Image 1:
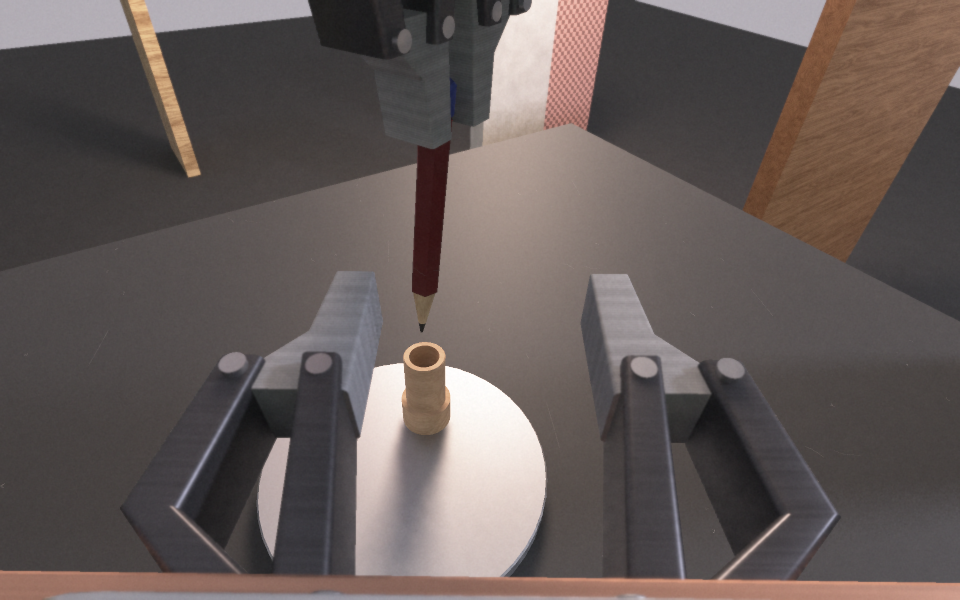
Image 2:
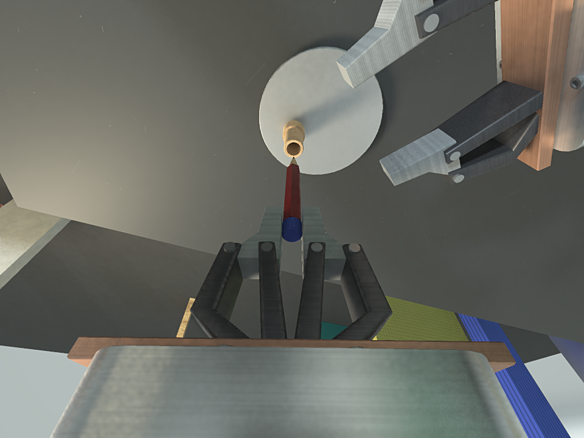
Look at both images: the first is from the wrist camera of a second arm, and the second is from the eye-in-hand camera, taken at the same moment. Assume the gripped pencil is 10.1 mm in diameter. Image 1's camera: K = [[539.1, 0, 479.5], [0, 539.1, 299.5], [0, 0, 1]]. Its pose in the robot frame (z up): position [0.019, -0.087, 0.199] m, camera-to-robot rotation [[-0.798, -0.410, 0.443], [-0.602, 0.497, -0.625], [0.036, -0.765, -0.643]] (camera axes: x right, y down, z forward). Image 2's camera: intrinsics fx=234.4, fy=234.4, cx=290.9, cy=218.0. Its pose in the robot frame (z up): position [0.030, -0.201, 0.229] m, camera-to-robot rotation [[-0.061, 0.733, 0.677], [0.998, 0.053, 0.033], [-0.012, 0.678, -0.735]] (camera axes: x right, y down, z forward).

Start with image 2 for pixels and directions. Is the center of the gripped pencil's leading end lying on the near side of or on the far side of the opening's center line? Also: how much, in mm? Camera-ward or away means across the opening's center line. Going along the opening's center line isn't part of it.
far side, 0.7 mm
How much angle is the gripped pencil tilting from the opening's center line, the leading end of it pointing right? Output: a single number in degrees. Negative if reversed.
0
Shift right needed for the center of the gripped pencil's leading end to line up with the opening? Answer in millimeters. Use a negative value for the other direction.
-0.1
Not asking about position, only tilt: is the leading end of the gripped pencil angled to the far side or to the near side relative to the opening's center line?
far side
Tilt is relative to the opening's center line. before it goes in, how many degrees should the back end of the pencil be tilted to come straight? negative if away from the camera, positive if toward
-5°
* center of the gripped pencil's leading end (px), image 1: (421, 331)
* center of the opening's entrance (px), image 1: (424, 356)
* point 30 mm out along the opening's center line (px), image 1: (421, 297)
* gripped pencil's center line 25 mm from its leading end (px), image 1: (424, 282)
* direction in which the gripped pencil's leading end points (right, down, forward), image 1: [-0.12, 0.73, 0.67]
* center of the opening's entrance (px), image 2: (293, 149)
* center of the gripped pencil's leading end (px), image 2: (293, 157)
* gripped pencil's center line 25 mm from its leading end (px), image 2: (293, 171)
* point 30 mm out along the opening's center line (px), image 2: (293, 167)
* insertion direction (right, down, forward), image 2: [0.01, -0.68, 0.74]
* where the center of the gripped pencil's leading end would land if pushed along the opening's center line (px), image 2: (293, 149)
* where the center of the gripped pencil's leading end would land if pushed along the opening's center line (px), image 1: (422, 355)
